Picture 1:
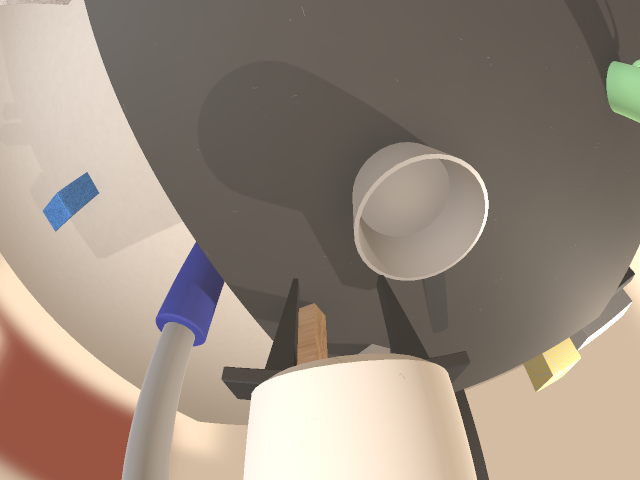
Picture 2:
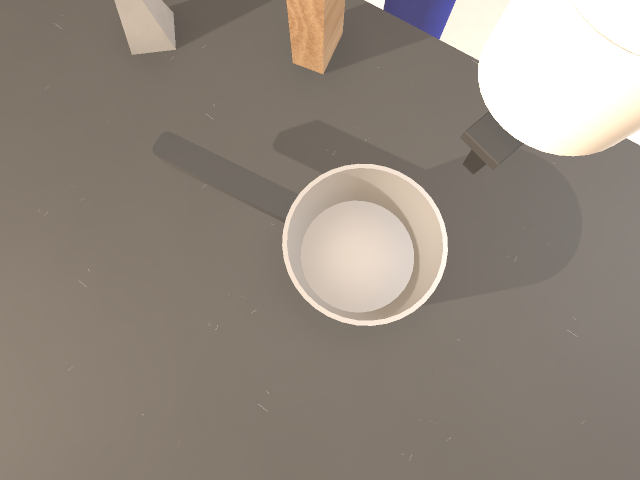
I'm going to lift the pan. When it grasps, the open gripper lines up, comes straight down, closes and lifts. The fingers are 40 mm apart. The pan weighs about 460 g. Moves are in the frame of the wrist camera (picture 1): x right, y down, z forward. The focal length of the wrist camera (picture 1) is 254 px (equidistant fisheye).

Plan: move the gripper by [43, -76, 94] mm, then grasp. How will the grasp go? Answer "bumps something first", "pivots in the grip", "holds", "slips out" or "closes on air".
bumps something first
